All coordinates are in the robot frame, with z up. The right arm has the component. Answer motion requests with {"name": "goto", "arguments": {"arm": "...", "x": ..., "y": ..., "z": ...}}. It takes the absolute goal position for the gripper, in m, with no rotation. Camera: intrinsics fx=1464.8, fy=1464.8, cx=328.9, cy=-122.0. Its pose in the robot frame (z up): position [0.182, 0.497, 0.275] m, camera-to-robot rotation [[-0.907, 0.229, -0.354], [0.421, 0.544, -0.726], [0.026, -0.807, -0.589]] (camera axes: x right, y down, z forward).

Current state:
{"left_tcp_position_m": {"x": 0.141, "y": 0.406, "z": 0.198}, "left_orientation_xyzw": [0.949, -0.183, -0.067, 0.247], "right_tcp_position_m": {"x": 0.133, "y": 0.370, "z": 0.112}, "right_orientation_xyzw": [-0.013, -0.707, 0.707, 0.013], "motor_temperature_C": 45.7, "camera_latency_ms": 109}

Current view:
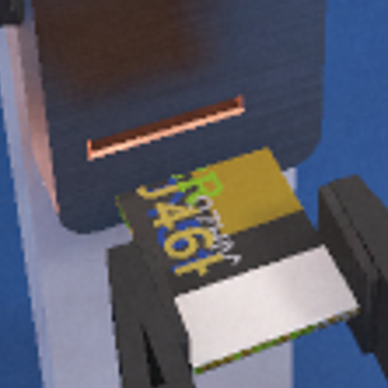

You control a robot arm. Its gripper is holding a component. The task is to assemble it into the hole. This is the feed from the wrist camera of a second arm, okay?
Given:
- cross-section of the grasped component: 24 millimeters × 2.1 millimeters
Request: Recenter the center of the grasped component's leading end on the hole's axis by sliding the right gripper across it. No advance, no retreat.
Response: {"name": "goto", "arguments": {"arm": "right", "x": 0.133, "y": 0.370, "z": 0.112}}

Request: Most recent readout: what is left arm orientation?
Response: [0.949, -0.183, -0.067, 0.247]

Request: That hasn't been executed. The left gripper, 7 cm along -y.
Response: {"name": "goto", "arguments": {"arm": "left", "x": 0.141, "y": 0.336, "z": 0.198}}
